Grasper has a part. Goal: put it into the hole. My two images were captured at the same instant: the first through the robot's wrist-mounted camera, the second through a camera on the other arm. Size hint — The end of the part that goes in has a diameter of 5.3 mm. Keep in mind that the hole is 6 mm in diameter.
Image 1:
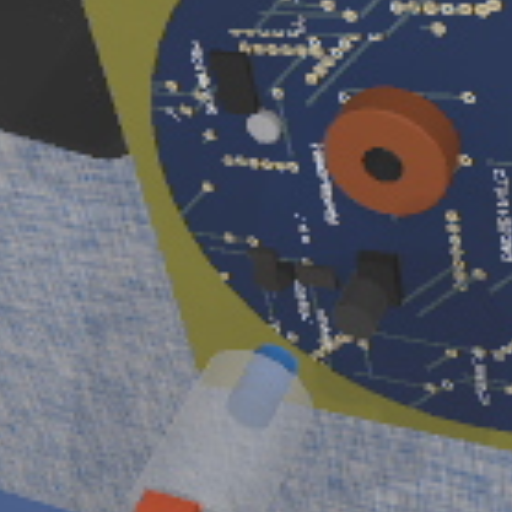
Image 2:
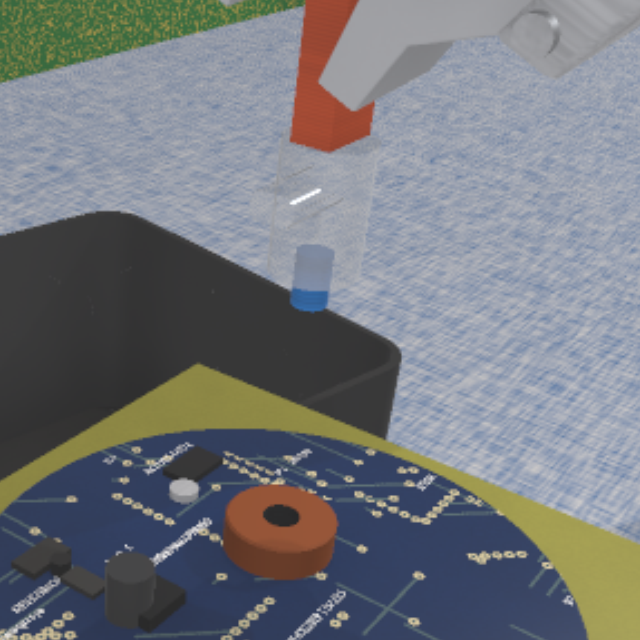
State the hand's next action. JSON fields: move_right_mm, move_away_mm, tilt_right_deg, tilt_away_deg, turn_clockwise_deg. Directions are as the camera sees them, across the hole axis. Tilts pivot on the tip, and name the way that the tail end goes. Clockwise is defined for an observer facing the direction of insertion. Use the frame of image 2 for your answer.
{"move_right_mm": 0.1, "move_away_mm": 0.1, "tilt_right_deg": 0, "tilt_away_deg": 0, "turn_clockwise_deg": 0}
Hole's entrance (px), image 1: (382, 165)
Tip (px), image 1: (276, 360)
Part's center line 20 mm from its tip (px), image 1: (200, 500)
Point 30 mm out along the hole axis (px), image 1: (301, 313)
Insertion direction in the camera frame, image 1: [0.44, -0.56, 0.71]
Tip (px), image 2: (308, 303)
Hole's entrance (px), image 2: (281, 515)
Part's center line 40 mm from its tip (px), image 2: (348, 5)
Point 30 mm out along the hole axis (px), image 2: (303, 350)
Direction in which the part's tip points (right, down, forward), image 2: [-0.06, 0.82, 0.57]
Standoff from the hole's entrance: 37.6 mm
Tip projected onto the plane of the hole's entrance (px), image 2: (281, 516)
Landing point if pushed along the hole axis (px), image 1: (382, 166)
